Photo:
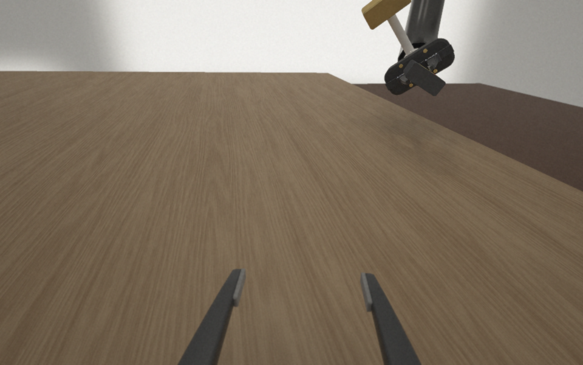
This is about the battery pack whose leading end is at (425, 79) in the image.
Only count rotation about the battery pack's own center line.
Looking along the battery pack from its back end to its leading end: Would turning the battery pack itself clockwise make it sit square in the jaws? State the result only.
No

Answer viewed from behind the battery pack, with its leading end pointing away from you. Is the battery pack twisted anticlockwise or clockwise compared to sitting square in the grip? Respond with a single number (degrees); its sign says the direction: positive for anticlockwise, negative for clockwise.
-25.4

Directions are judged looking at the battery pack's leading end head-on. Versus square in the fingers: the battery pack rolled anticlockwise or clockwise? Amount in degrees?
25.4 deg anticlockwise

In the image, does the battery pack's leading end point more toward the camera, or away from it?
Toward

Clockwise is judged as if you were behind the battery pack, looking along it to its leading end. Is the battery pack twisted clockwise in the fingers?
Yes
